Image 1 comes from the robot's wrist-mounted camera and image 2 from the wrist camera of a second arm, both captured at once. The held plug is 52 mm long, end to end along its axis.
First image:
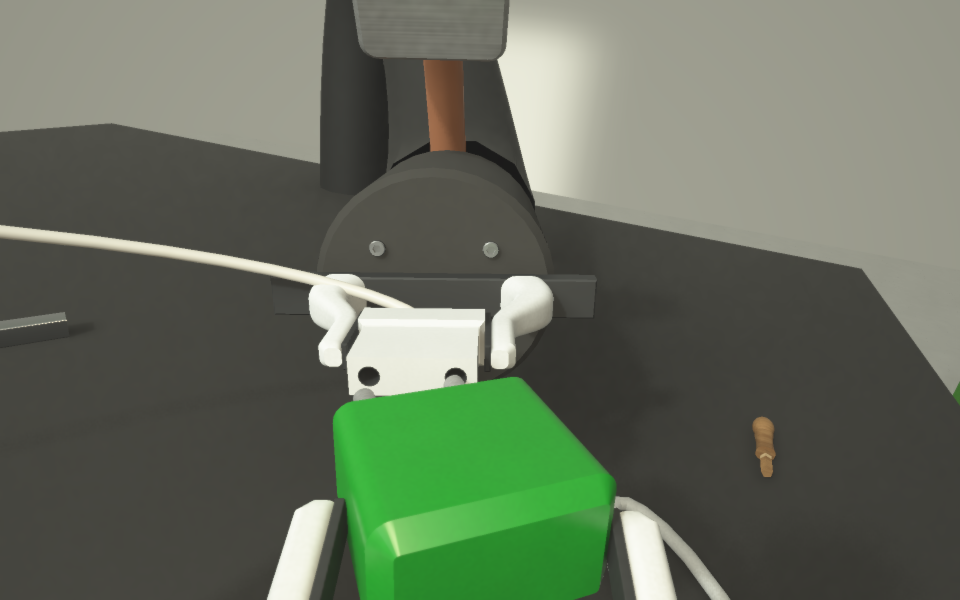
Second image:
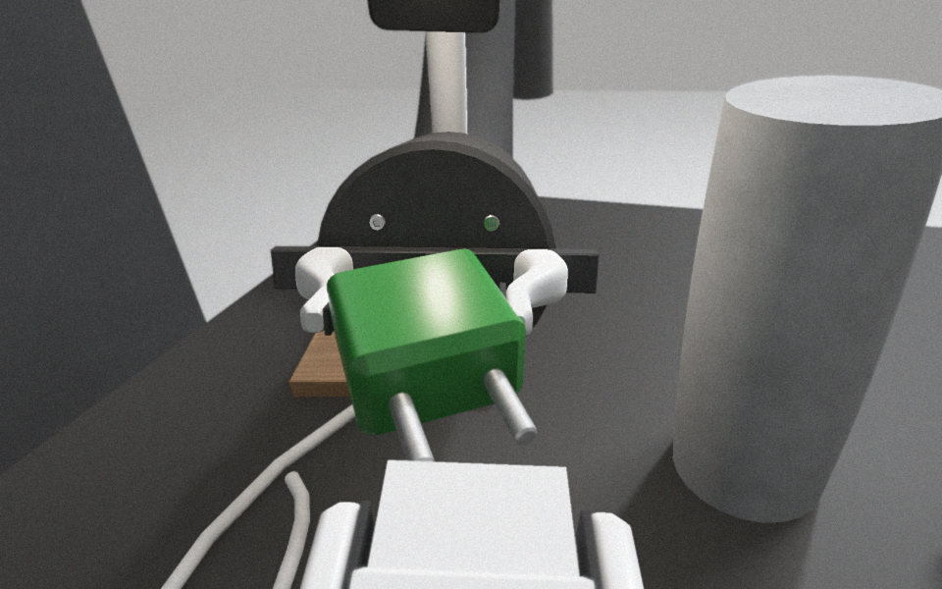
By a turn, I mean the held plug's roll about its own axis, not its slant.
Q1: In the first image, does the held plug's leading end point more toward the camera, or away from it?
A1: Away
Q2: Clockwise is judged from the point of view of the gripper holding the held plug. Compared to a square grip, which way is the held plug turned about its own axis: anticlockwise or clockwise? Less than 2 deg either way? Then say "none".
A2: none
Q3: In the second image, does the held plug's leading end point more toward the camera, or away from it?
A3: Toward
